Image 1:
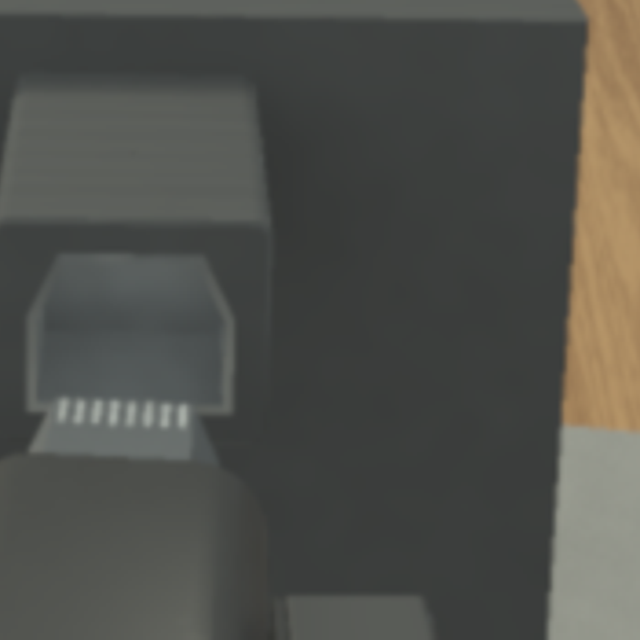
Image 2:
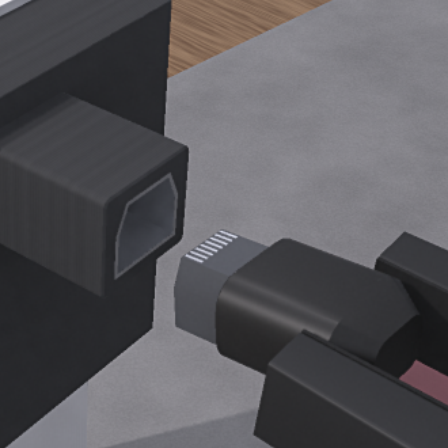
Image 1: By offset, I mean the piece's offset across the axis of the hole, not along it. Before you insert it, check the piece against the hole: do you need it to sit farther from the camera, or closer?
Closer
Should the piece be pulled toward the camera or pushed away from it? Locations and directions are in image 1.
pulled
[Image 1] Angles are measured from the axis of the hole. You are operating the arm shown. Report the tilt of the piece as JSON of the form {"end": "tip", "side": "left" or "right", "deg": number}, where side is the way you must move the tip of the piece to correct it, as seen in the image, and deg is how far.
{"end": "tip", "side": "left", "deg": 3}
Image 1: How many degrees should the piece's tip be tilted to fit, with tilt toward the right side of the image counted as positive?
-3°
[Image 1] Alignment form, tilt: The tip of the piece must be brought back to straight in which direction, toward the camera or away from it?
The tip must be brought back 7° toward the camera.
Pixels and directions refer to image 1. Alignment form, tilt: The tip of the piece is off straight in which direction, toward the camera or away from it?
The tip is off straight by 7° away from the camera.
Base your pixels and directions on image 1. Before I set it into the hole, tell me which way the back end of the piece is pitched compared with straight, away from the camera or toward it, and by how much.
Toward the camera by 7°
